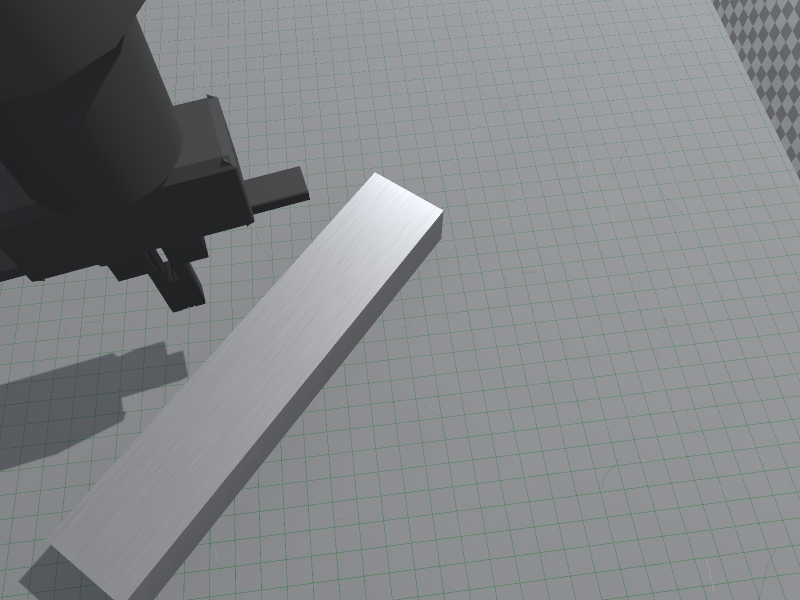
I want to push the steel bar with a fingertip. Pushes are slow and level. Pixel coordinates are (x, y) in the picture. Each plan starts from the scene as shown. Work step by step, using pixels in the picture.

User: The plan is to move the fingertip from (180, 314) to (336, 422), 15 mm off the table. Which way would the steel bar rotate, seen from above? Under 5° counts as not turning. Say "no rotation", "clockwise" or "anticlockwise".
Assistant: Center of mass: (272, 367)
Looking along the push, its line passes 5 mm right of the center of mass.
Pushing on the right turns it counterclockwise.
Answer: anticlockwise

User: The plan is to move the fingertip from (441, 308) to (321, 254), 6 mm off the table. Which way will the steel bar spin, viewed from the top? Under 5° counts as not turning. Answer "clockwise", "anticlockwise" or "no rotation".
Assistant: Center of mass: (272, 367)
Looking along the push, its line passes 69 mm right of the center of mass.
Pushing on the right turns it counterclockwise.
Answer: anticlockwise
